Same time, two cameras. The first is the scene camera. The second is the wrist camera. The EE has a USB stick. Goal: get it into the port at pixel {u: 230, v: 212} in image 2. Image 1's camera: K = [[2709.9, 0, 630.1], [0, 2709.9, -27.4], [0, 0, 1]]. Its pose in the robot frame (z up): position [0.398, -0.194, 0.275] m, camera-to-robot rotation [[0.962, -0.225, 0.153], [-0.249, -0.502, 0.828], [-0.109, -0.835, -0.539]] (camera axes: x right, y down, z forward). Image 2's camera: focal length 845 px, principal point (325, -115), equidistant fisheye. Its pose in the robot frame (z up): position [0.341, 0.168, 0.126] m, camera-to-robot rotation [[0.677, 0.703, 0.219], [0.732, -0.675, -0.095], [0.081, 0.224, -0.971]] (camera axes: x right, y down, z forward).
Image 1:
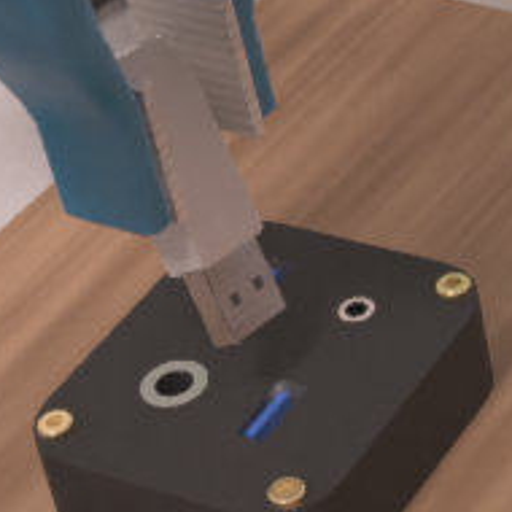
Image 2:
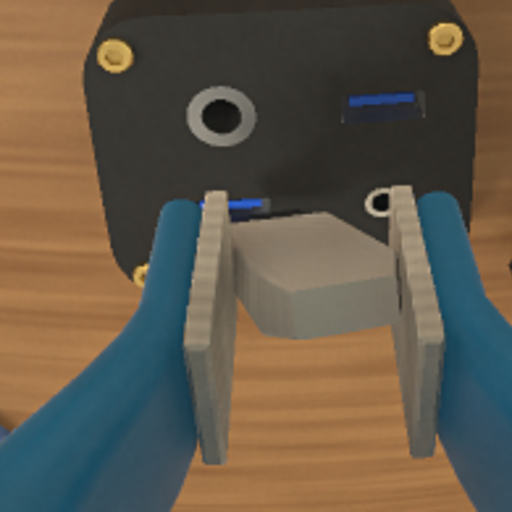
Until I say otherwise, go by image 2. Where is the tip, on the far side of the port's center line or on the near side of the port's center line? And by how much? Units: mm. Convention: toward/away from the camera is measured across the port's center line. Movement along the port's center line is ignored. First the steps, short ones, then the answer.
Image 2: tip at (260, 228), port at (230, 212)
Image 1: tip at (252, 328), port at (271, 410)
Let g be the gap along the axis, d the offset away from image 2's camera, and s the offset to the right in image 2
s ≈ 4.4 mm
In image 2 it looks 2.3 mm out along the axis: 0.58 g + 0.82 d - 0.02 s = 2.3
In image 1 it looks 12.0 mm out along the axis: 0.76 g - 0.47 d + 0.45 s = 12.0
Solving: g = 10.4 mm, d = -4.5 mm
So: near side, 4.5 mm
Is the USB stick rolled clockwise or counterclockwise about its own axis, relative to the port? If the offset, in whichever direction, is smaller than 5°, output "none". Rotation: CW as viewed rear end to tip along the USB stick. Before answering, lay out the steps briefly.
Across its tip, its midline runs from (218, 233) to (301, 223)
Matched to the port, that would run from (218, 233) to (301, 223)
So it's rolled about 0°
So: none
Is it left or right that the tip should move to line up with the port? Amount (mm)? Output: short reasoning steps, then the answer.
Tip at (260, 228), port at (230, 212)
Gap along the axis ≈ 10.5 mm
Pushed straight in, it lands at (259, 188)
Its miss has a component of 28.5 px right
Scale that way ≈ 6.52 px/mm
Offset = 28.5 / 6.52 = 4.4 mm
So: left, 4.4 mm
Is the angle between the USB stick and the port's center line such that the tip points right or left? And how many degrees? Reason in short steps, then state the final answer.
Tip at (260, 228)
30 mm back along its center line: (310, 275)
If it were straight, that would be at (264, 378)
The difference has a component of 44.4 px right
At about 9.11 px/mm, that's 44.4 / 9.11 = 4.9 mm
Its rear end leans asin(4.9 / 30) = 9° that way, so its tip points left
So: left, 9°
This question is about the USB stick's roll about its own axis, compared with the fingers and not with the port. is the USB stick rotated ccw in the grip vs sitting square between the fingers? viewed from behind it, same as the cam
yes
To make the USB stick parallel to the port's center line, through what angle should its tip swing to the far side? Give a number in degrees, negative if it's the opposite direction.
-26
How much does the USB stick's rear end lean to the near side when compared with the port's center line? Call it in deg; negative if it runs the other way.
+26
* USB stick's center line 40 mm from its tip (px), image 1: (137, 78)
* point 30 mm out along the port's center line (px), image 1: (232, 248)
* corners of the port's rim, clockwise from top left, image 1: (280, 379), (308, 387), (262, 442), (234, 434)
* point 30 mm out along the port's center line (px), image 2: (227, 343)
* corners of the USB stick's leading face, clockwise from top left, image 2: (216, 218), (299, 208), (302, 238), (219, 248)
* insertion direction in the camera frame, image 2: [-0.08, -0.22, 0.97]
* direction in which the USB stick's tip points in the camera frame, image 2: [-0.25, 0.22, 0.94]
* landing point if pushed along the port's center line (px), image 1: (265, 383)
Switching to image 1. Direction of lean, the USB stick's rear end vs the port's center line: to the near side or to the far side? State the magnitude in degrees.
far side, 26°
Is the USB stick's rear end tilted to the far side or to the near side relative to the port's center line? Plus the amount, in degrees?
far side, 26°
